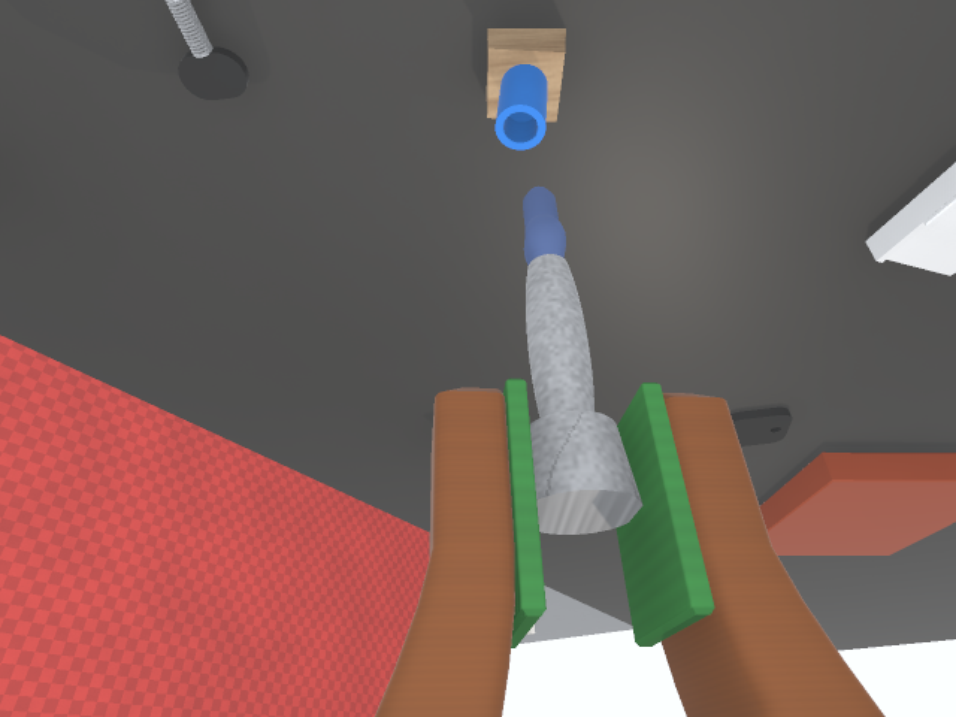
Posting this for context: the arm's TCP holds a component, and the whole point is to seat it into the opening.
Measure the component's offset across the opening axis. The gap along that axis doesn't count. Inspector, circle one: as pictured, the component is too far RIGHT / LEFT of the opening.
Right
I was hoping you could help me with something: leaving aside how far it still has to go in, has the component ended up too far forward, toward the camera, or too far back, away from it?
back
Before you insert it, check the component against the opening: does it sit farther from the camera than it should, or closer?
Farther
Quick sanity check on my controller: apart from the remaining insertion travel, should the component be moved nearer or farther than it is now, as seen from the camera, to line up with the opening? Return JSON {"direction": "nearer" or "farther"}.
{"direction": "nearer"}
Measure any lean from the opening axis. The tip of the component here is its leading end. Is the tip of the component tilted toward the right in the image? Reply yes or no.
no
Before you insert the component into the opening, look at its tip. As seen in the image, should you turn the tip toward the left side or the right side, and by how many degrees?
The right side, 7 degrees
